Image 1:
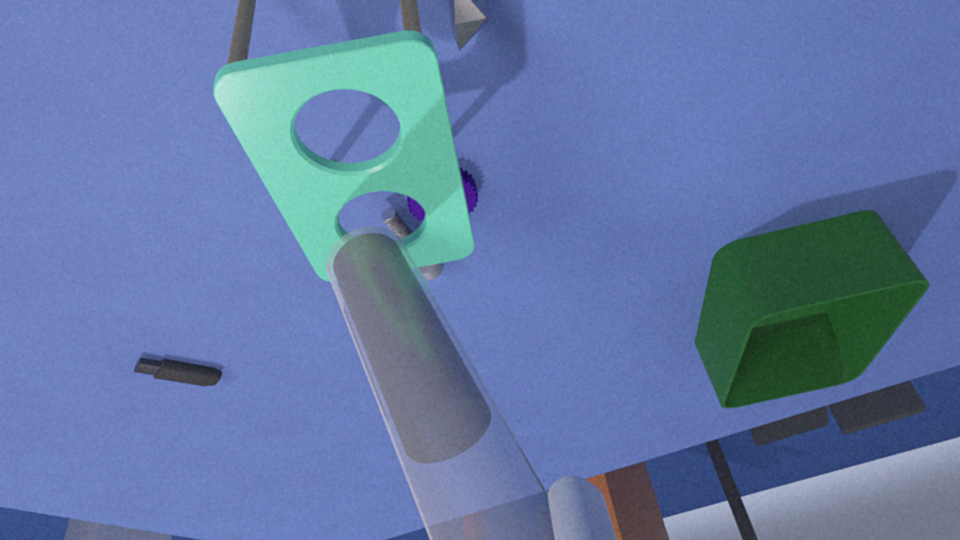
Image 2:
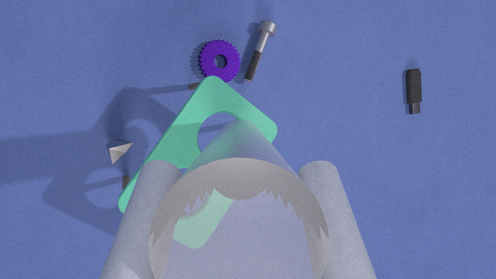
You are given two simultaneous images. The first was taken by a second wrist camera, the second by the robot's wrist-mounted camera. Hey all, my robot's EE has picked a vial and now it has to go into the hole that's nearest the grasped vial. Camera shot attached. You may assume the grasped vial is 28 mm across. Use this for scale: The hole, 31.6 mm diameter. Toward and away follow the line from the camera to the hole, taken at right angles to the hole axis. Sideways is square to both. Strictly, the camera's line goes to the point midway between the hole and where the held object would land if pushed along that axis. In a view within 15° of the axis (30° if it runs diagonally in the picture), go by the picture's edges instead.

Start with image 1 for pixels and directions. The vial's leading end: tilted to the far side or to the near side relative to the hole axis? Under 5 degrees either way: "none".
far side
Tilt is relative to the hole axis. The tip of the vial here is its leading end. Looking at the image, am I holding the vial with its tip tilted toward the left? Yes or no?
Yes
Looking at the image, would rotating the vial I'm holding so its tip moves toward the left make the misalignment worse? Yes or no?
Yes
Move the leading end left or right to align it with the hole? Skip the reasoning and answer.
right
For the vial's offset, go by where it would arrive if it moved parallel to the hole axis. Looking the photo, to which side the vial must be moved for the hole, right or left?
Right
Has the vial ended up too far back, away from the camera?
Yes
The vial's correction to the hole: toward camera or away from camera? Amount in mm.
Toward camera, 4 mm.
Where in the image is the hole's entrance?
(382, 224)
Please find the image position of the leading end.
(366, 258)
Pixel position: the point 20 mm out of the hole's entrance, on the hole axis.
(385, 269)
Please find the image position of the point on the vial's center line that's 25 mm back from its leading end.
(387, 303)
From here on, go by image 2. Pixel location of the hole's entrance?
(222, 137)
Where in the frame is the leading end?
(240, 142)
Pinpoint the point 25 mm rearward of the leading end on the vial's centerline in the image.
(240, 147)
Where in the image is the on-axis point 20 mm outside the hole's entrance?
(232, 141)
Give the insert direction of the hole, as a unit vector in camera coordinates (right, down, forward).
[-0.38, -0.11, 0.92]
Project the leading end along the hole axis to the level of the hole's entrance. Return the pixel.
(233, 139)
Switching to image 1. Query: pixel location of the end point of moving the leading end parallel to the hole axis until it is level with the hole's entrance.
(365, 233)
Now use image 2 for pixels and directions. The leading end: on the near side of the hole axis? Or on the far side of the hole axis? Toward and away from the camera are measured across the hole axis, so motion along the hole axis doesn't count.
far side
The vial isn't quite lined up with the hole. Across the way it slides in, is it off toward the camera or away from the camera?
away
